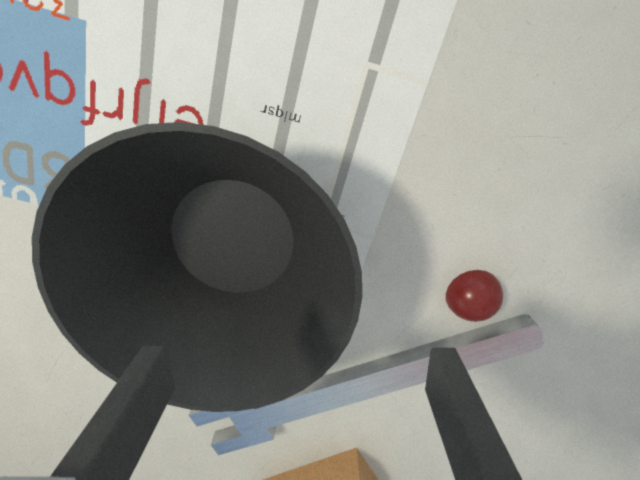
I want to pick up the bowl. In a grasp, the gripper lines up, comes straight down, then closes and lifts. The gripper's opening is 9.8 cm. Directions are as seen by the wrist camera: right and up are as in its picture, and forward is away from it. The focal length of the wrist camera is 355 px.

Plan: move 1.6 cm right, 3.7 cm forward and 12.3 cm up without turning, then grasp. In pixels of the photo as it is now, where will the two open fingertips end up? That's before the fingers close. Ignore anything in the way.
(237, 88) and (437, 87)

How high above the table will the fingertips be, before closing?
3.8 cm

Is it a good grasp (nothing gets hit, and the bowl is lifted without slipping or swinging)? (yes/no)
no

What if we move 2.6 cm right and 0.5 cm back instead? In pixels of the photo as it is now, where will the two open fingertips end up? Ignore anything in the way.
(236, 371) and (500, 372)

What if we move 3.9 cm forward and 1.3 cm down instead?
(205, 365) and (402, 366)

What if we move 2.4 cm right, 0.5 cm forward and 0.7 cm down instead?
(236, 379) and (481, 381)
